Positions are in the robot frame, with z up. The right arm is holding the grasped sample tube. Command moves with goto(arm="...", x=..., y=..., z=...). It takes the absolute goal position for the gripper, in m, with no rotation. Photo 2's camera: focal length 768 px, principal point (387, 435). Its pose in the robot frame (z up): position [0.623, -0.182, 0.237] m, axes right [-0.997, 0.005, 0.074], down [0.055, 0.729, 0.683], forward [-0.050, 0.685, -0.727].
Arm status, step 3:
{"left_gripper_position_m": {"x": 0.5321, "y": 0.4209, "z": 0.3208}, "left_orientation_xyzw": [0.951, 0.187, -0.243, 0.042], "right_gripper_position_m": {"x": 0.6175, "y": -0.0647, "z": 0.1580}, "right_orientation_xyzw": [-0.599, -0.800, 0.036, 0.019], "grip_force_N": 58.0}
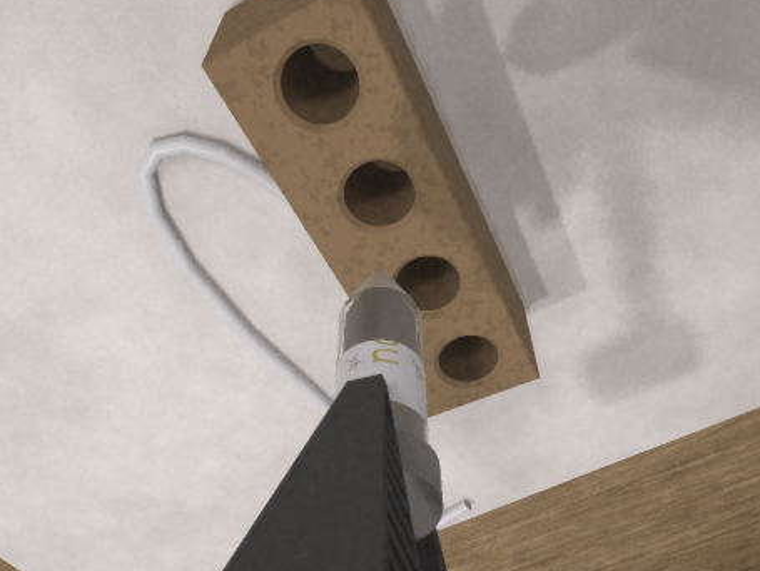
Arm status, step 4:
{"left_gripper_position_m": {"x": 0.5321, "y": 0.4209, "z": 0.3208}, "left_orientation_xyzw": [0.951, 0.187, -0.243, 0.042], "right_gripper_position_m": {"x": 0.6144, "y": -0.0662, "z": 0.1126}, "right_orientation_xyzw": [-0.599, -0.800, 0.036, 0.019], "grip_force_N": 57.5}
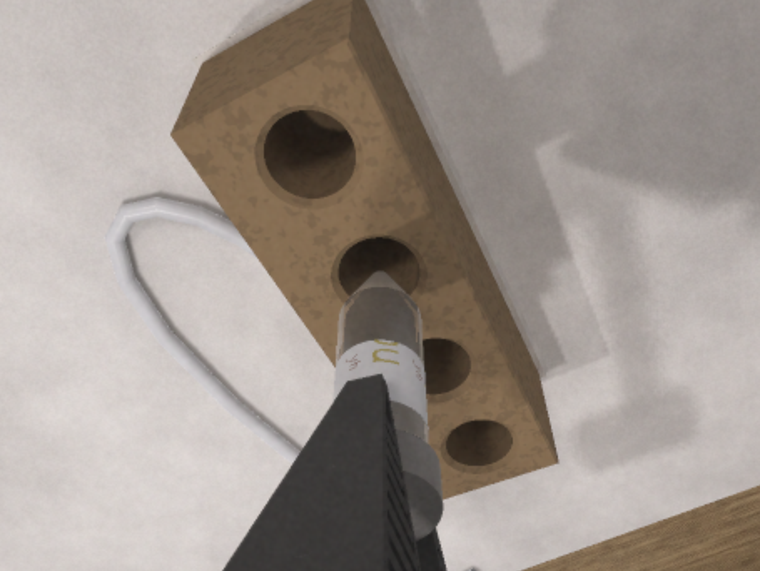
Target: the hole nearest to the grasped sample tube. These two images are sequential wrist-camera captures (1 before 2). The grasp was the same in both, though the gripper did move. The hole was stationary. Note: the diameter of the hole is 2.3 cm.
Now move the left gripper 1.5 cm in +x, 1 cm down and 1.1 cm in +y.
goto(arm="left", x=0.5471, y=0.4319, z=0.3108)
